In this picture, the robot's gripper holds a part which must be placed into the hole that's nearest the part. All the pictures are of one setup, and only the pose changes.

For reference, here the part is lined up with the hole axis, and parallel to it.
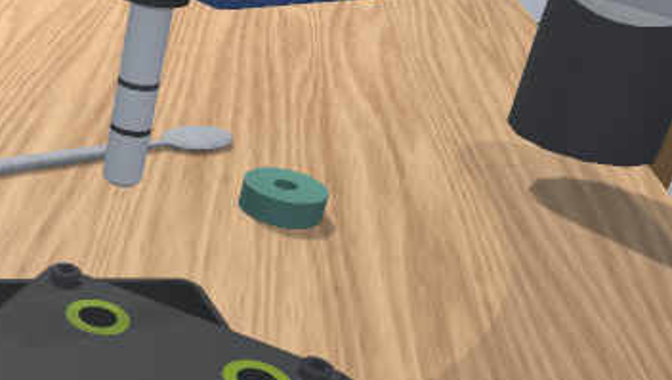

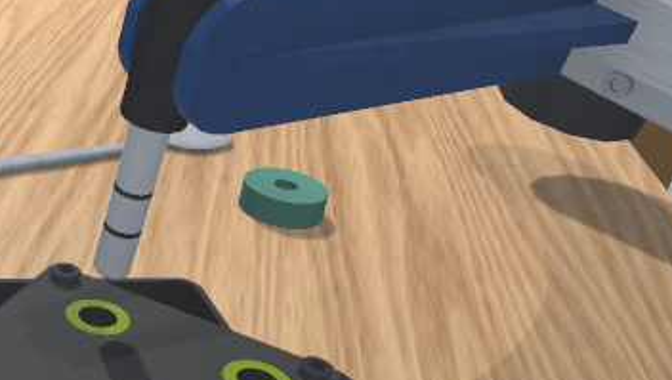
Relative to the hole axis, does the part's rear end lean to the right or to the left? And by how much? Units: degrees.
5° right
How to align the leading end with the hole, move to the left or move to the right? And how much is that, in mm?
1 mm left
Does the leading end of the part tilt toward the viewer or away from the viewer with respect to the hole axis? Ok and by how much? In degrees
7° away
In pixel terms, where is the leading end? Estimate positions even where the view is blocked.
[110, 271]
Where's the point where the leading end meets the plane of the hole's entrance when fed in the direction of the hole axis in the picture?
[102, 314]

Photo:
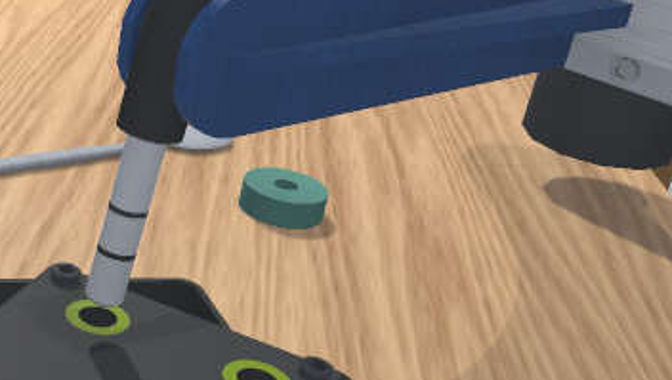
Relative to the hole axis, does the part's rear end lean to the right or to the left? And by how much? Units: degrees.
5° right
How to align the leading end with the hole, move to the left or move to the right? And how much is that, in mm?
0 mm
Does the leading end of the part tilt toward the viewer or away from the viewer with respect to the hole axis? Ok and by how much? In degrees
5° toward
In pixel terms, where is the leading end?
[102, 300]
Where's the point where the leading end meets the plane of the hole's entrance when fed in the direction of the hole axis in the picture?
[97, 328]

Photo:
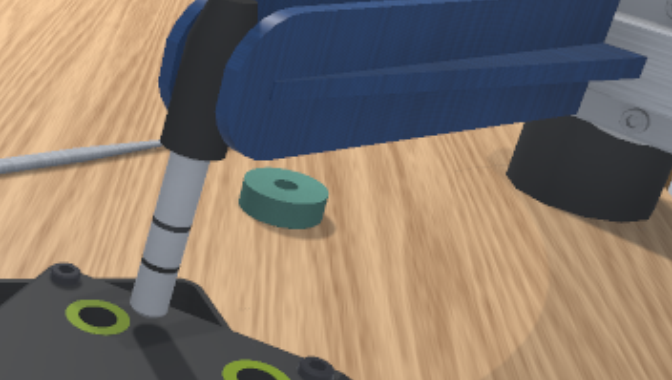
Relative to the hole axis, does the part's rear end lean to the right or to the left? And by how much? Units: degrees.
4° right
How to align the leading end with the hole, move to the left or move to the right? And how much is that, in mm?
8 mm left
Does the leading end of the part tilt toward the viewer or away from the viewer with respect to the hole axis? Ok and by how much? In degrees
3° toward
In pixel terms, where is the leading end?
[147, 311]
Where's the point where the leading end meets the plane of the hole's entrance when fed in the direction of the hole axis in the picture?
[144, 322]

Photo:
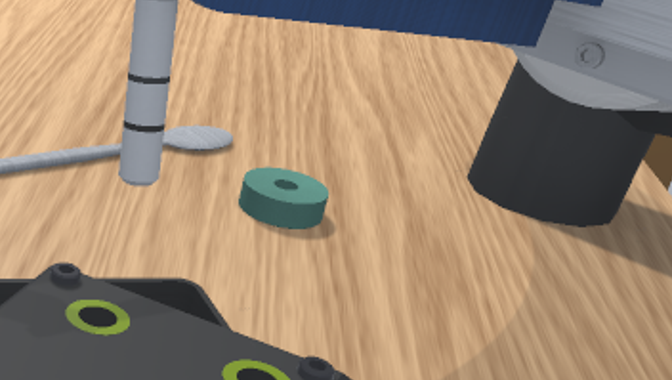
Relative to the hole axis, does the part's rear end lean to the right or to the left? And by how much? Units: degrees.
4° left
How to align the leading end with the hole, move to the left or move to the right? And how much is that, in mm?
3 mm left
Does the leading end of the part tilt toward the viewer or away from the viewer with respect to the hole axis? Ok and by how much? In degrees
7° toward
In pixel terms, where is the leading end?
[138, 182]
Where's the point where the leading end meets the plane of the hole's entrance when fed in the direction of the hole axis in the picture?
[112, 321]

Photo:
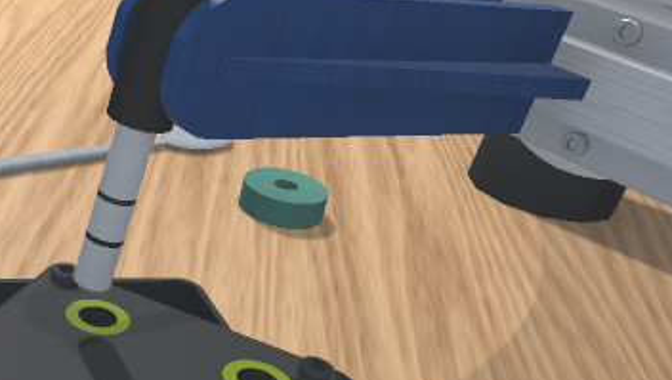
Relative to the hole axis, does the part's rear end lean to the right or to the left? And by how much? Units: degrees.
6° right
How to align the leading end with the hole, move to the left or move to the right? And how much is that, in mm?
2 mm right
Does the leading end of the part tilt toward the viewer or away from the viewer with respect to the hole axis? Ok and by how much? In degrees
3° toward
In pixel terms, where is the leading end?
[90, 286]
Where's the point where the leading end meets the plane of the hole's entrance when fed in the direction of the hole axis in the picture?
[84, 319]

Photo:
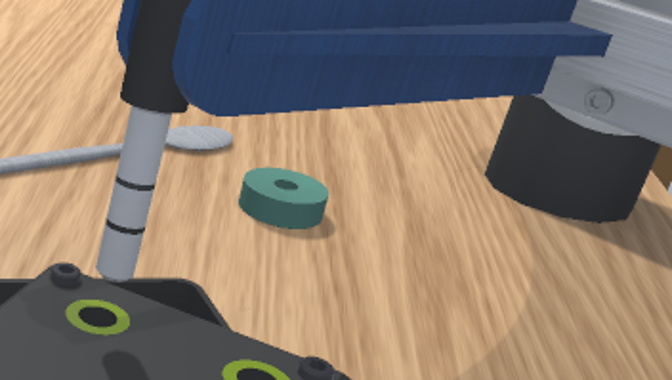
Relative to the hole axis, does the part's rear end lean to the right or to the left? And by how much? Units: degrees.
3° right
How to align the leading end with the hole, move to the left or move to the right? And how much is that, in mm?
1 mm left
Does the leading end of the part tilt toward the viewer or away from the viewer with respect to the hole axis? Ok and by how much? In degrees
5° toward
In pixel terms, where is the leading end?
[113, 276]
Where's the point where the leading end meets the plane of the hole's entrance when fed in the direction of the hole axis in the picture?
[105, 322]
